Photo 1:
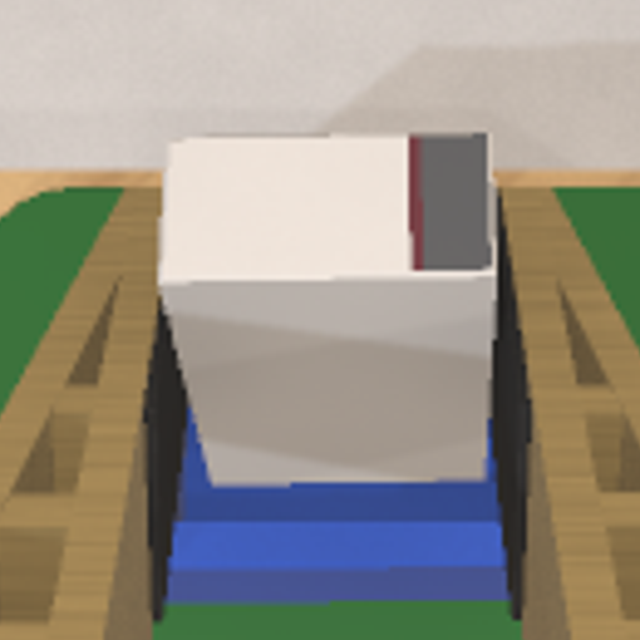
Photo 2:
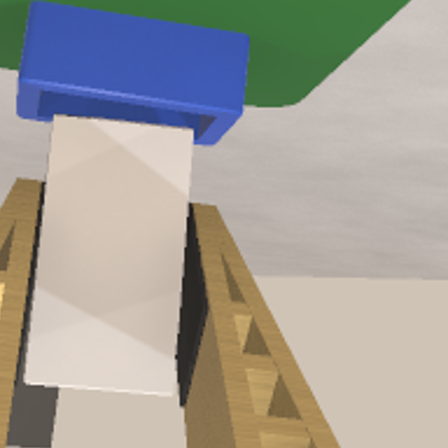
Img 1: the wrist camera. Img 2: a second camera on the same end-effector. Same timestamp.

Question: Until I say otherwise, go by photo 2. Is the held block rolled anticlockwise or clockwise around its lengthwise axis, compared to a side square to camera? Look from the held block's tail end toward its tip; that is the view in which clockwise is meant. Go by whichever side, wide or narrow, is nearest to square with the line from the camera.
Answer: clockwise
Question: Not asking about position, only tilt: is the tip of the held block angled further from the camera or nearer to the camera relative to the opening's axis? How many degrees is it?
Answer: 4° nearer
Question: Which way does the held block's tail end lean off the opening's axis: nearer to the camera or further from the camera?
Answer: further
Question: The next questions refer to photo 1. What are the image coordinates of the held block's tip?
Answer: (348, 421)
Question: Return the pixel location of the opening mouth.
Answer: (345, 423)
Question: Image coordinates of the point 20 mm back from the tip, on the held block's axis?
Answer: (339, 325)
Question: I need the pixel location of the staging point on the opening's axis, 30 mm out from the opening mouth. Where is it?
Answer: (347, 299)
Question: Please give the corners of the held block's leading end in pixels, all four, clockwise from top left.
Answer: (217, 362), (480, 358), (484, 481), (212, 486)
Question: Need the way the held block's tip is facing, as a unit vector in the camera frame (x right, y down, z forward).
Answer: [0.01, 0.54, 0.84]
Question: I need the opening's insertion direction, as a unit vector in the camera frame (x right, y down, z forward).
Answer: [-0.03, 0.49, 0.87]
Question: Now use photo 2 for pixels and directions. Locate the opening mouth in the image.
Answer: (123, 116)
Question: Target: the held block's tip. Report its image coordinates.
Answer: (121, 126)
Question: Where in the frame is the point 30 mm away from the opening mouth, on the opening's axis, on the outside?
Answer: (99, 303)
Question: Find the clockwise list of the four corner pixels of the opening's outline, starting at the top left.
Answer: (40, 89), (217, 116), (198, 140), (36, 116)
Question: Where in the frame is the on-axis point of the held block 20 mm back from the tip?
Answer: (109, 250)
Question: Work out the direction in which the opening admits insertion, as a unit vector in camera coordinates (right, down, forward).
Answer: [0.12, -0.95, 0.29]
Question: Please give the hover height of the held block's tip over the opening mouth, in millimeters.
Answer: 2
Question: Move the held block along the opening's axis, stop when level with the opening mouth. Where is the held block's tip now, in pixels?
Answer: (122, 115)
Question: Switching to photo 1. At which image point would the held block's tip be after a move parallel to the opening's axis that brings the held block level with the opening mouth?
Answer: (348, 427)
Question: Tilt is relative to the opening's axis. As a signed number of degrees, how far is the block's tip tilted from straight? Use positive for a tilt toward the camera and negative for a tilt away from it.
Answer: +4°
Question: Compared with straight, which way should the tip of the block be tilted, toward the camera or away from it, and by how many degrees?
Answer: Away from the camera, 4°
